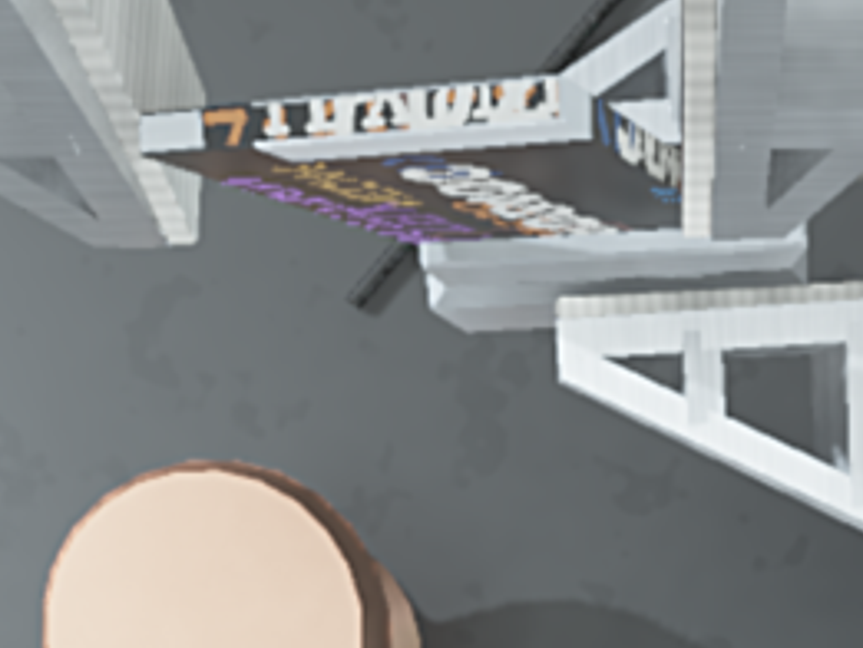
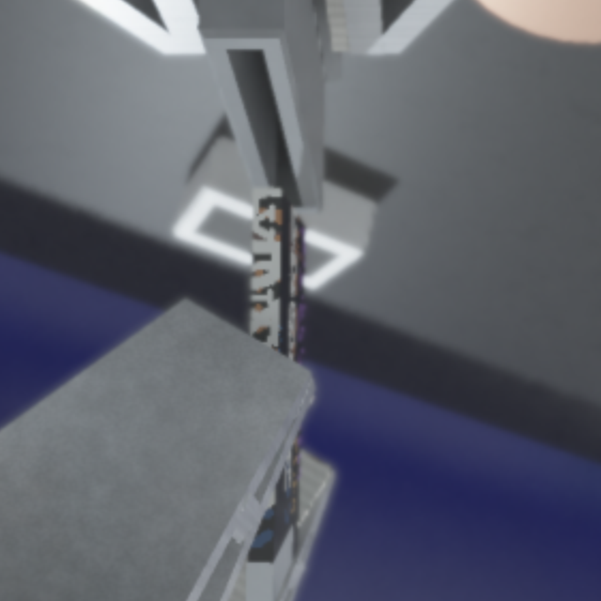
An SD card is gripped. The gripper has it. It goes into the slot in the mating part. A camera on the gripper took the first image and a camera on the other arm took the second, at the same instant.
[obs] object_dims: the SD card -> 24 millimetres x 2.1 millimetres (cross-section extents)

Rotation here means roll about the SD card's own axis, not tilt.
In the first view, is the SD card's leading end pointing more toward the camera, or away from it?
away
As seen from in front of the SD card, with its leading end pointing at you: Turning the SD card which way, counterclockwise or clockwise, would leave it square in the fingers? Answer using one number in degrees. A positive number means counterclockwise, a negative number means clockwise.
0
